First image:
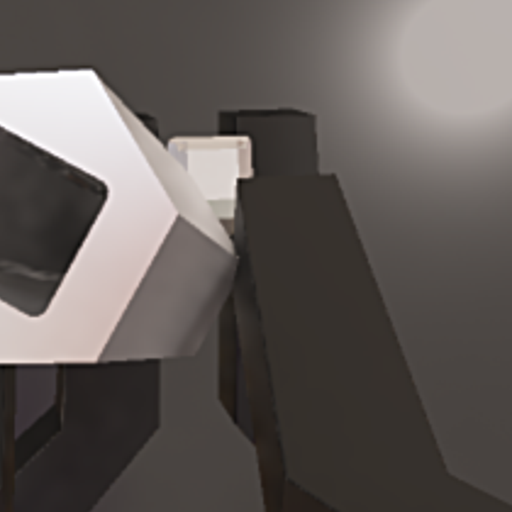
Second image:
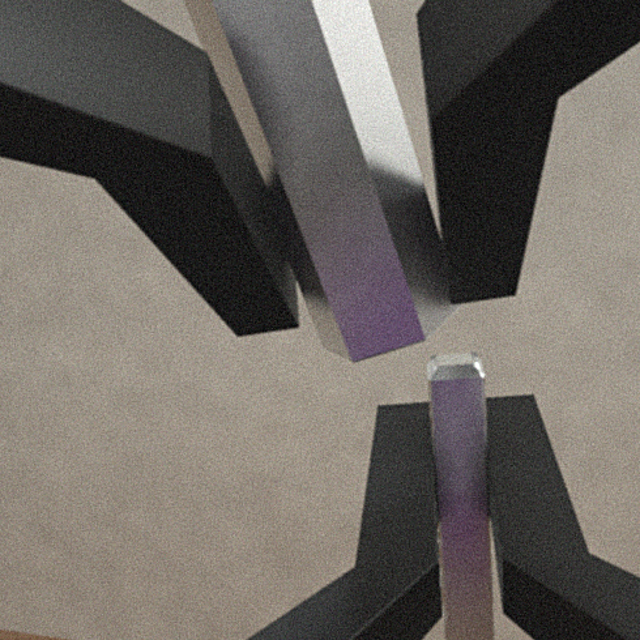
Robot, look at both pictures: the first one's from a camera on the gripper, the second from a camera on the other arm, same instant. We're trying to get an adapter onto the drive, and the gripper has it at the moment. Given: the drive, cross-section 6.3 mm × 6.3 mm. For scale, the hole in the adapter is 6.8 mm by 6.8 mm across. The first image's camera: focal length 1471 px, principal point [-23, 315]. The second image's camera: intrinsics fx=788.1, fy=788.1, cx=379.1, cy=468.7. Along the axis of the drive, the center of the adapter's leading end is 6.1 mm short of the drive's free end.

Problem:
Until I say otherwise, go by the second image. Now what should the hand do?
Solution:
Swing the adapter's back end 14° right and 4° away from the camera, pivoting on its leading end. Roll it 32° counterclockwise, as seen from its back end. Shift the adapter 0.6 cm right and 0.8 cm away from the camera. Then guide it straight on.
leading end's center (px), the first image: [142, 267]
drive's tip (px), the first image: [213, 174]
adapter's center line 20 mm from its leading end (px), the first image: [95, 250]
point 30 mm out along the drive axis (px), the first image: [293, 69]
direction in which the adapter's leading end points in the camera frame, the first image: [0.25, 0.02, 0.97]
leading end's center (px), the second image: [392, 329]
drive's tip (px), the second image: [454, 359]
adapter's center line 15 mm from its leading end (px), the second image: [339, 182]
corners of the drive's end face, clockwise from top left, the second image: [431, 354], [476, 350], [479, 364], [431, 368]
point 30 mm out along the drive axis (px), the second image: [438, 61]
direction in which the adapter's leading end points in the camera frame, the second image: [0.33, 0.82, 0.46]
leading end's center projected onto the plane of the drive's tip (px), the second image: [397, 386]
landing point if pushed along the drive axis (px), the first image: [134, 278]
